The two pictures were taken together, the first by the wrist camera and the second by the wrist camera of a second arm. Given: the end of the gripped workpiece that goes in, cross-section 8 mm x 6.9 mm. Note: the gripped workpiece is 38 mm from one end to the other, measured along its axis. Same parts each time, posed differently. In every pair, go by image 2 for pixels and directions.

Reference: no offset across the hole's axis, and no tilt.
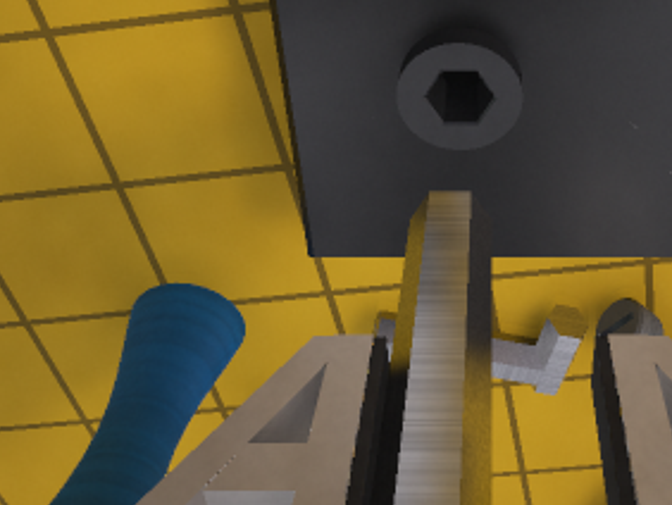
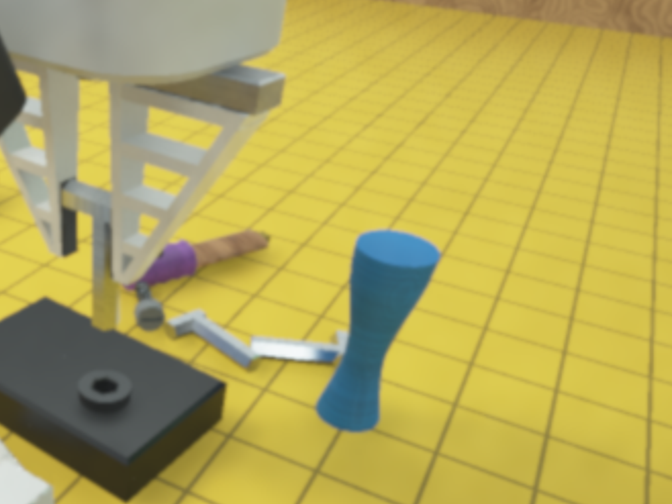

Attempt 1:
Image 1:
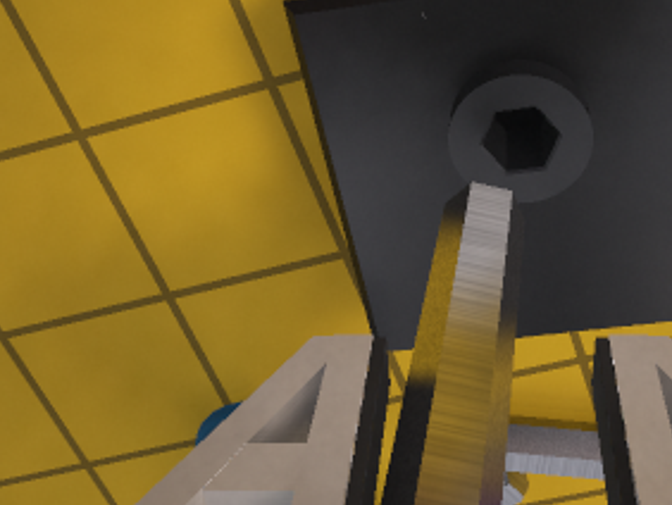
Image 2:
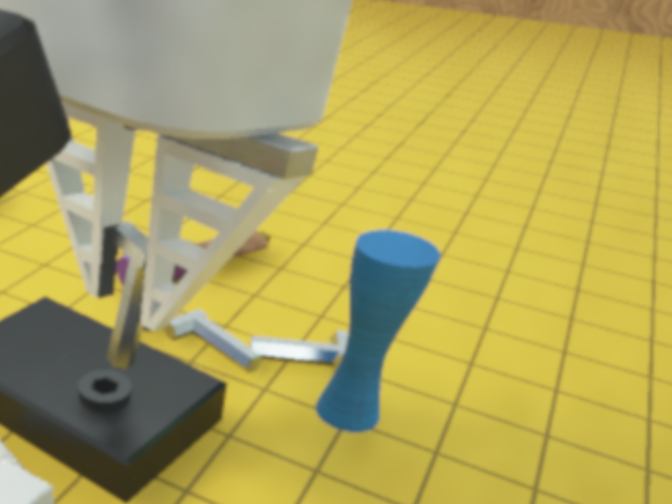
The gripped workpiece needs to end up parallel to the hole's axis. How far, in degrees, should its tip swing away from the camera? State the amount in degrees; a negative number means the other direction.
+3
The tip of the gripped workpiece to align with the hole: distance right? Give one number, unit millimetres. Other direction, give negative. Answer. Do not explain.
-4
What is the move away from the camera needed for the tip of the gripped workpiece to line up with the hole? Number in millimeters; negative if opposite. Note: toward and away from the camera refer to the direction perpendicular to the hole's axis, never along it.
+1
